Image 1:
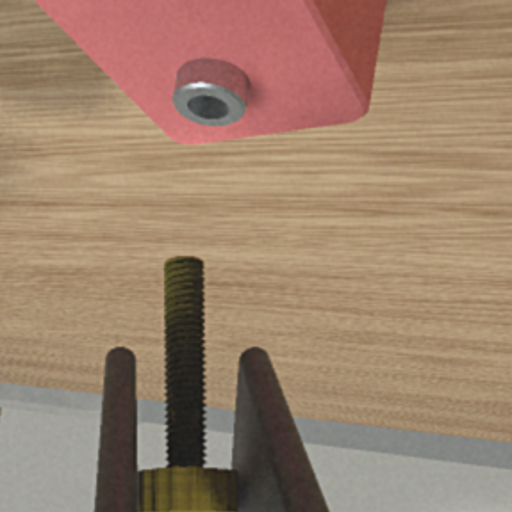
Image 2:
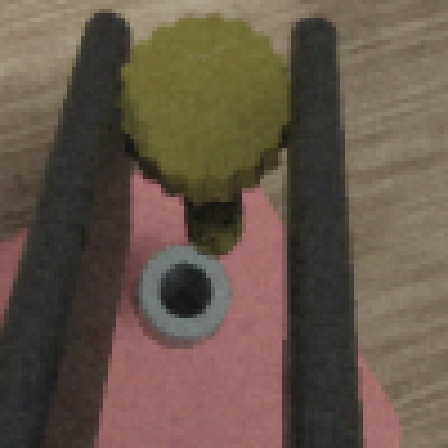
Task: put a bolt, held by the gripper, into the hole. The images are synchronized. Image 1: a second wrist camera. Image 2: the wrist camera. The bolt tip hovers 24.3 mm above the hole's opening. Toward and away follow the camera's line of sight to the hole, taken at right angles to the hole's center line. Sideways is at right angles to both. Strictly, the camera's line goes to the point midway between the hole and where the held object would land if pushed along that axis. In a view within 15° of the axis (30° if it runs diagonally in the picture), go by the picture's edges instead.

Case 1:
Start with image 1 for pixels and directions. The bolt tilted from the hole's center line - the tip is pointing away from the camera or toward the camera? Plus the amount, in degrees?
1° away
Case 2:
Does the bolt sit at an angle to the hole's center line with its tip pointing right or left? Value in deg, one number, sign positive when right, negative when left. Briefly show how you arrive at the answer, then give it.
Tip at (184, 262)
30 mm back along its center line: (186, 471)
If it were straight, that would be at (145, 468)
The difference has a component of 40.9 px right
At about 7.29 px/mm, that's 40.9 / 7.29 = 5.6 mm
Its back end leans asin(5.6 / 30) = 11° that way, so its tip points left
So: -11
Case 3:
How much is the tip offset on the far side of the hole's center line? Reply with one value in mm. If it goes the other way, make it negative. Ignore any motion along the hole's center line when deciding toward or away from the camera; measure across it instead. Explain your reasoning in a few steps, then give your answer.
Image 1: tip at (184, 262), hole at (208, 107)
Image 2: tip at (214, 229), hole at (185, 290)
Let g be the gap along the axis, d the offset away from image 1's camera, and s the offset to the right in image 1
s ≈ 0.7 mm
In image 1 it looks 20.6 mm out along the axis: 0.86 g + 0.5 d = 20.6
In image 2 it looks 6.5 mm out along the axis: 0.31 g + 0.86 d - 0.4 s = 6.5
Solving: g = 24.5 mm, d = -0.9 mm
So: -0.9
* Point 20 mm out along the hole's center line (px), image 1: (184, 235)
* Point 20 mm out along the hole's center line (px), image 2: (214, 235)
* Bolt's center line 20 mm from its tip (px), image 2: (209, 161)
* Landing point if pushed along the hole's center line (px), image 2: (179, 296)
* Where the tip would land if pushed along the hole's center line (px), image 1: (213, 105)
